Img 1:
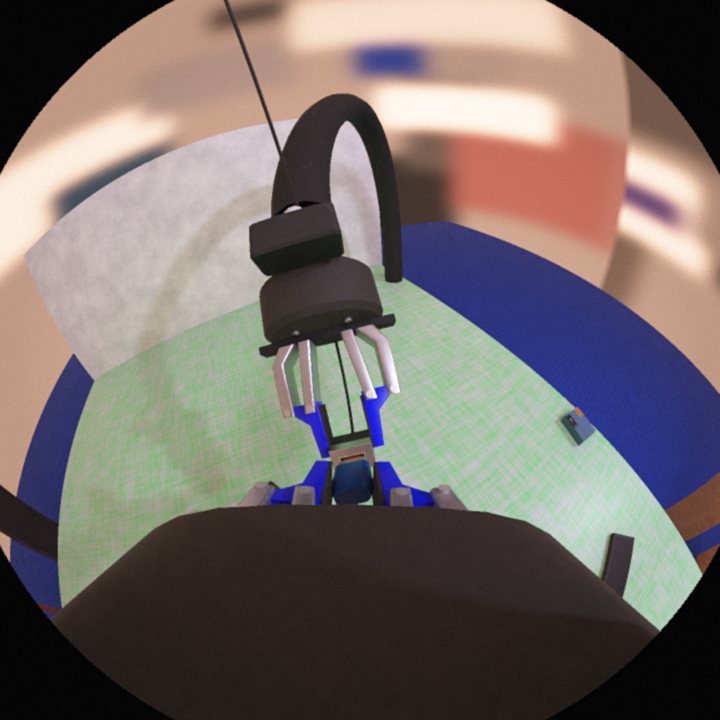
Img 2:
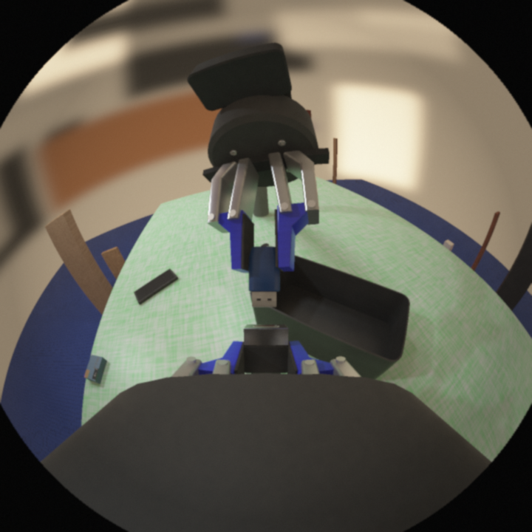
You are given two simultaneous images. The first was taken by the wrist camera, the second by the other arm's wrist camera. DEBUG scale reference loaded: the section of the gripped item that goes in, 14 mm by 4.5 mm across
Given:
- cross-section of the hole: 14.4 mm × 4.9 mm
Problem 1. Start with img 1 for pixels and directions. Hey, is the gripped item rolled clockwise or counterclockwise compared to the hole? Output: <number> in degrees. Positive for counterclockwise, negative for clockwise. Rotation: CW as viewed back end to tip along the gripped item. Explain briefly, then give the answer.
Across its tip, its midline runs from (340, 465) to (365, 459)
Matched to the hole, that would run from (340, 465) to (365, 459)
So it's rolled about 0°
Answer: 0

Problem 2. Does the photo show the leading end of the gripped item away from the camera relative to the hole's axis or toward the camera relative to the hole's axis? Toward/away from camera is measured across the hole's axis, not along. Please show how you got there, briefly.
Img 1: tip at (353, 462), hole at (352, 459)
Img 2: tip at (264, 306), hole at (266, 326)
Let g be the gap along the axis, d the offset away from img 1's camera, and s the offset to the right in img 1
s ≈ 0.2 mm
In img 1 it looks 1.8 mm out along the axis: 0.41 g + 0.91 d = 1.8
In img 2 it looks 11.4 mm out along the axis: 0.99 g + 0.15 d + 0.04 s = 11.4
Solving: g = 12.0 mm, d = -3.4 mm
Answer: toward
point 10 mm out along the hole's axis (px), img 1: (352, 466)
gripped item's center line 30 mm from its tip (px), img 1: (352, 490)
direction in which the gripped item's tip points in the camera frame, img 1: [-0.02, -0.02, 1.00]
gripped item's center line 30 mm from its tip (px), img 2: (264, 256)
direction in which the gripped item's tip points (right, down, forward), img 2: [0.00, 0.99, -0.17]
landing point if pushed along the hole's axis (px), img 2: (264, 327)
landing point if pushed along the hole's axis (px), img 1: (353, 454)

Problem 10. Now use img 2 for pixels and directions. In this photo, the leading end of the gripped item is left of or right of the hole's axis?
left
